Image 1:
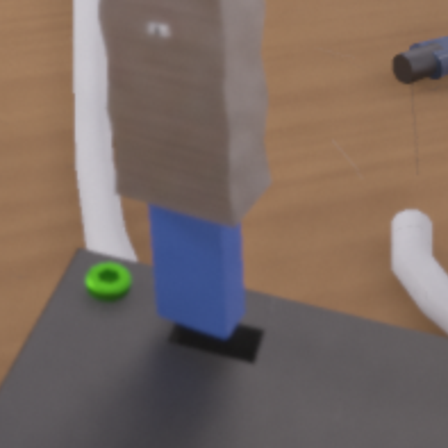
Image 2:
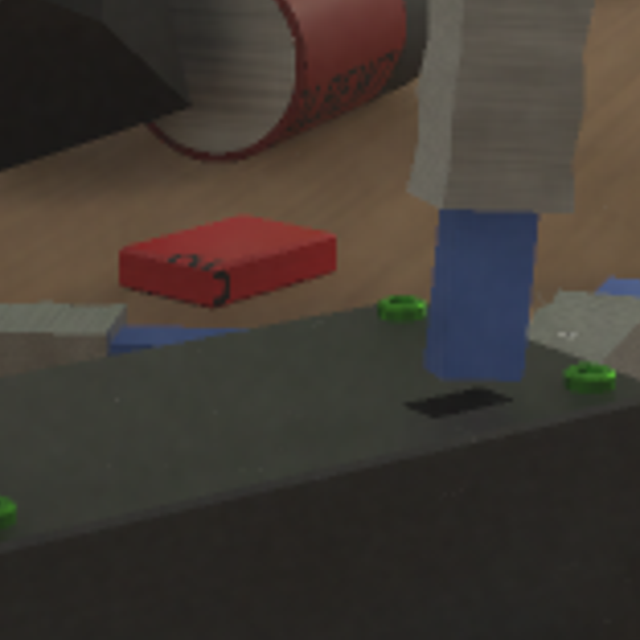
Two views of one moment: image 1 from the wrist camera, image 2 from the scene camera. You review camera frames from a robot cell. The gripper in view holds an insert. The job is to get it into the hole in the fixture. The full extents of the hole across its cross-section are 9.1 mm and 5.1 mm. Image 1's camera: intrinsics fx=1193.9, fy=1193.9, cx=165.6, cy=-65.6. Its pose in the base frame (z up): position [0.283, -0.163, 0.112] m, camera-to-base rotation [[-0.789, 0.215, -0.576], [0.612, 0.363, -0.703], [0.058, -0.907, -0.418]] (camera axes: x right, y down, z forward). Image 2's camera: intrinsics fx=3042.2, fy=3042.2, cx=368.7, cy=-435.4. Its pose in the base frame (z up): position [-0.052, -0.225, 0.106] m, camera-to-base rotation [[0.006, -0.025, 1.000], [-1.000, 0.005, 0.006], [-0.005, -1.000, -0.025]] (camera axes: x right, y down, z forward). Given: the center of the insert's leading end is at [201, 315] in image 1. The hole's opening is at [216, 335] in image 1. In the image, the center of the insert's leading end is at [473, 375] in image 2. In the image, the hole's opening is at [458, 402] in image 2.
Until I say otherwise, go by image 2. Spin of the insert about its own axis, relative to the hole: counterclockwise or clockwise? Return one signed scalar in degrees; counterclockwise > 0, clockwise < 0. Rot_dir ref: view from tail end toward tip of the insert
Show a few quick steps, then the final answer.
Across its tip, its midline runs from [434, 374] to [511, 375]
Matched to the hole, that would run from [439, 377] to [506, 373]
So it's rolled about 13° clockwise
=> -13
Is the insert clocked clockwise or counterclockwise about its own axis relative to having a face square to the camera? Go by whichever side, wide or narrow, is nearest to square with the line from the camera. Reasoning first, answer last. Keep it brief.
Across its tip, its midline runs from [434, 374] to [511, 375]
Square to the camera, that would run from [431, 370] to [515, 379]
So it's rolled about 25° counterclockwise
=> Counterclockwise
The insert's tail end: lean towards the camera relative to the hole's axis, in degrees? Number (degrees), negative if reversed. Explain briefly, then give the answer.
If it were straight, the insert would be seen about 74° from end-on
It's seen about 78° from end-on
Its tail end leans 78 - 74 = 4° away from the camera, so its tip points towards the camera
=> -4
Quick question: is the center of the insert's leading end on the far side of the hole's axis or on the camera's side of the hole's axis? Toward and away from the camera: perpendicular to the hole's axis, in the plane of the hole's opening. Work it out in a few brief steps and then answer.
Image 2: tip at [473, 375], hole at [458, 402]
Image 1: tip at [201, 315], hole at [216, 335]
Let g be the gap along the axis, d the offset away from image 2's camera, and s the offset to the right in image 2
s ≈ 1.4 mm
In image 2 it looks 2.4 mm out along the axis: 0.96 g + 0.29 d = 2.4
In image 1 it looks -1.7 mm across the axis (right is positive): -0.74 d - 0.68 s = -1.7
Solving: g = 2.2 mm, d = 1.0 mm
=> Far side
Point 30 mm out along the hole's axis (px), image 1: [241, 84]
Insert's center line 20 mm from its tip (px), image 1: [190, 147]
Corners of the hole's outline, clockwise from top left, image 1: [180, 308], [265, 329], [254, 364], [166, 341]
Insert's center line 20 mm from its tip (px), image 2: [495, 151]
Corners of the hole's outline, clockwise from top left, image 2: [399, 404], [481, 386], [516, 400], [434, 418]
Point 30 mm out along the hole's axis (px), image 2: [456, 68]
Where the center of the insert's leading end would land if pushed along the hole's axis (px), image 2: [473, 398]
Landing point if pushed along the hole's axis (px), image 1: [199, 332]
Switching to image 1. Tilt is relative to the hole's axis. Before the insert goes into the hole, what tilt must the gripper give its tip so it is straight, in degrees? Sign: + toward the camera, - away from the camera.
-2°
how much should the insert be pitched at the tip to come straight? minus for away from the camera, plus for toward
-2°
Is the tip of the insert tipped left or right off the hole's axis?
Right
